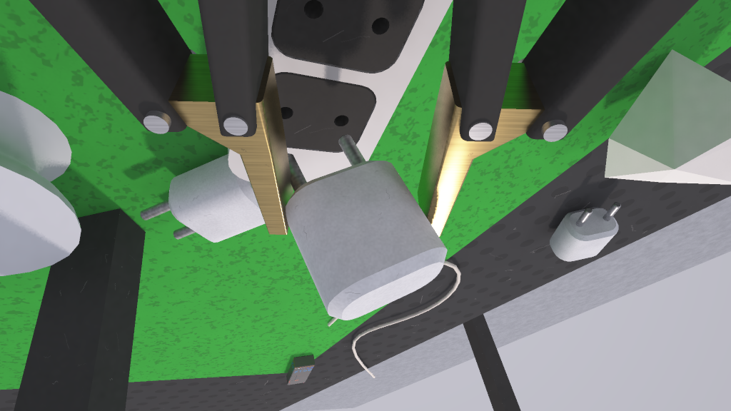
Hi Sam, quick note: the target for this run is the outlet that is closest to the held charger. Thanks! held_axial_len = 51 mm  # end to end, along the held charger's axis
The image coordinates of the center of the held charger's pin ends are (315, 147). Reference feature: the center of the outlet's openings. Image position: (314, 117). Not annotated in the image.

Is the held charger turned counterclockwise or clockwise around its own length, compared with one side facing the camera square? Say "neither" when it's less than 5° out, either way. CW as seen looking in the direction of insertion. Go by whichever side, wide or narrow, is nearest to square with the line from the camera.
Clockwise
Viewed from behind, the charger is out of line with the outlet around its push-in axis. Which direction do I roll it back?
Clockwise
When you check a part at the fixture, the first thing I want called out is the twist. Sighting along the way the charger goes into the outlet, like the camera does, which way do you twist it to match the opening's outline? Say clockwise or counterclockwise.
clockwise
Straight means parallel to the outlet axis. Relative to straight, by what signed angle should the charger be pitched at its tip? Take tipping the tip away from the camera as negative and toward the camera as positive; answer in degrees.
-6°
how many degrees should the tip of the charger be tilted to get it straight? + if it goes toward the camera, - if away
-6°
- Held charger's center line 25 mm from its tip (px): (350, 212)
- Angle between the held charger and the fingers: 97°
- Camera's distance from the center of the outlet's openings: 13.7 cm
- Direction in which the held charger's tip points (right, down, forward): [-0.44, -0.78, 0.44]
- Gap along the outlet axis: 13.8 mm
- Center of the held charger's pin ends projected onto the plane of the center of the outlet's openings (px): (309, 117)
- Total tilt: 15°
